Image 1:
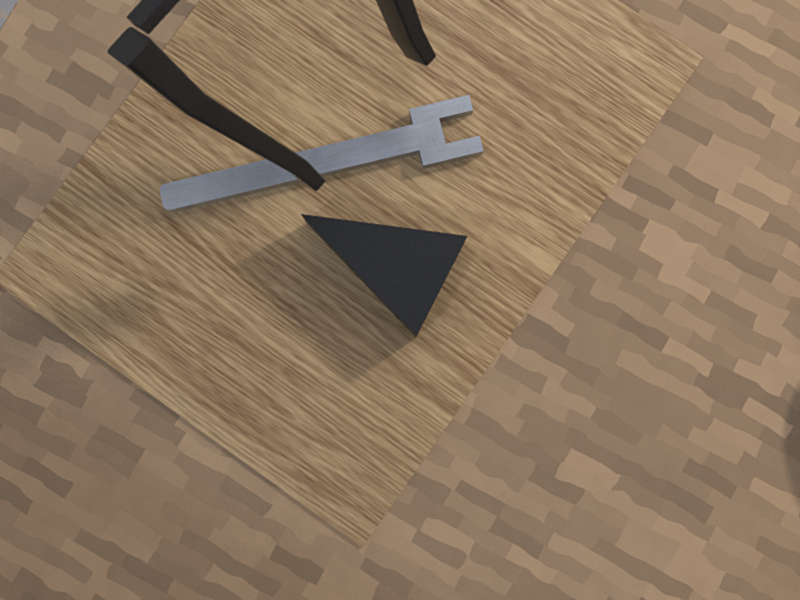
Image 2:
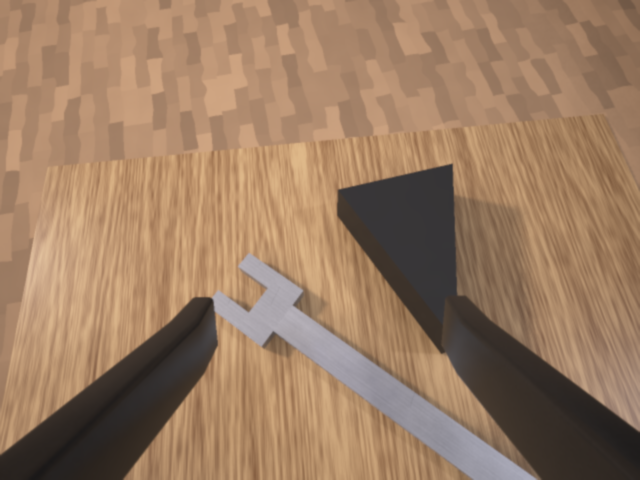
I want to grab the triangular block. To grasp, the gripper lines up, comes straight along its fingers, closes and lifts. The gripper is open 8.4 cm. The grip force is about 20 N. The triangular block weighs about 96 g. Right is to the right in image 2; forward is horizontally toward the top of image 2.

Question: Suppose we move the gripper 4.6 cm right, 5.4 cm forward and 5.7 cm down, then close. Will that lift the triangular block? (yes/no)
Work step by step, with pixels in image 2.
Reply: Open fingertips: (335, 244) and (489, 242)
Their height above the table: 2.4 cm
Way in: clear.
The fingers overlap it by 2.0 cm from their tips.
Width at the pads: 4.6 cm
Once gripped, the pads press on it about 20° from head-on.
Weight: about 96 g
Center of mass: (409, 238)
The pads can hold that.
Answer: yes
